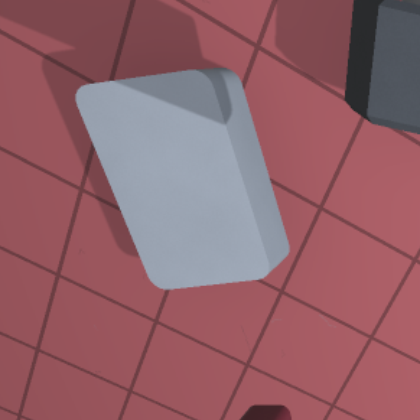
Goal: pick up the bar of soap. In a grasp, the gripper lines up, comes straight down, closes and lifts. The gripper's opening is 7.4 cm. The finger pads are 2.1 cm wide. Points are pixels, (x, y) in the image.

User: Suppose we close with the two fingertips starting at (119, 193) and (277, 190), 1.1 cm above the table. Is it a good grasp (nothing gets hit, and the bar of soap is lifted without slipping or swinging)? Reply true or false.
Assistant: true
